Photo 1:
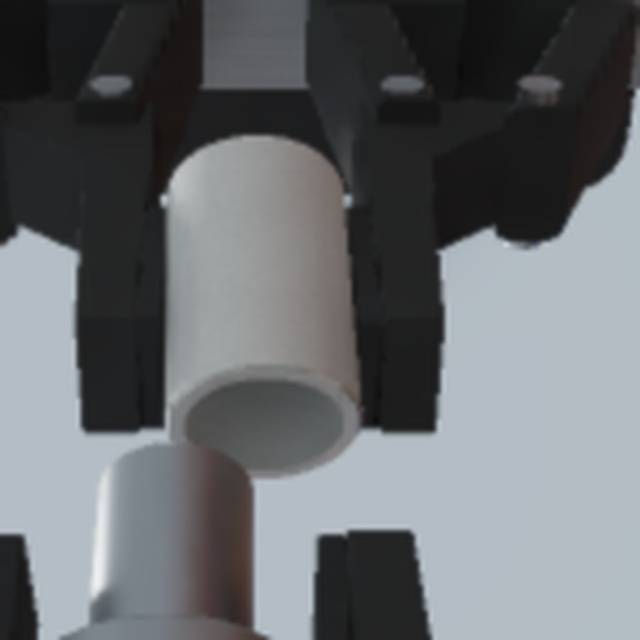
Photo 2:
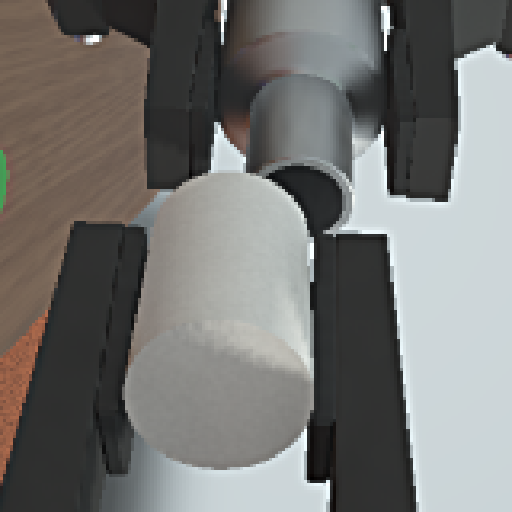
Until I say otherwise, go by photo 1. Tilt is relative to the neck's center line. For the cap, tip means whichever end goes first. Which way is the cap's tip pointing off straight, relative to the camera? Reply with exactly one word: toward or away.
away

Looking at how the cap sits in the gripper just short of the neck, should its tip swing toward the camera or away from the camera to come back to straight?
Its tip should swing 7° toward the camera.

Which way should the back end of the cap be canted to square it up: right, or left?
It should be canted right.

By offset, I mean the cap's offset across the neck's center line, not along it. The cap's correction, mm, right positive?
-7 mm

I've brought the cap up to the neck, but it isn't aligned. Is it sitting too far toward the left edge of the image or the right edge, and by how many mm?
The right edge, 7 mm
